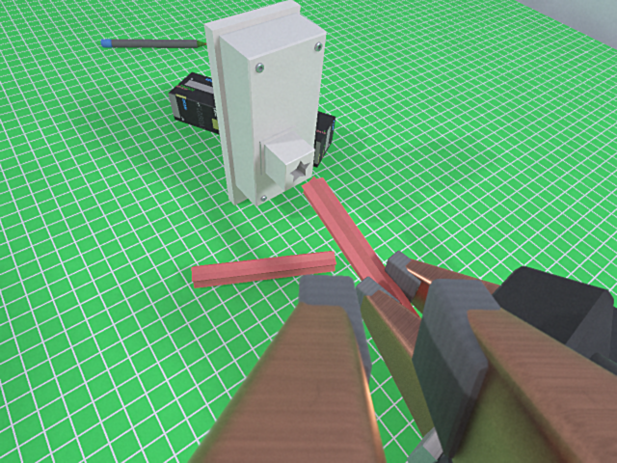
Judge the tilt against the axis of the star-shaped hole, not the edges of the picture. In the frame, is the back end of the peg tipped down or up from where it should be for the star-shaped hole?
down

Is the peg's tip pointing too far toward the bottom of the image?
No

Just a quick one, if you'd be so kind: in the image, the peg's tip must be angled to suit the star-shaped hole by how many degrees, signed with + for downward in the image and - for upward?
+12°

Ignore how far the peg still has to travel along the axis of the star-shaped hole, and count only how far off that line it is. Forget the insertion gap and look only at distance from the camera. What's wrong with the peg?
Too close to the camera.

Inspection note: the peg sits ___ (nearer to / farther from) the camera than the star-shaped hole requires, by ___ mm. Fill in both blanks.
Nearer to, 4 mm

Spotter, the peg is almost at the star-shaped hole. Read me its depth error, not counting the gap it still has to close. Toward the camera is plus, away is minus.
+4 mm

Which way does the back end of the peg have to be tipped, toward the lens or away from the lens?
Toward the lens
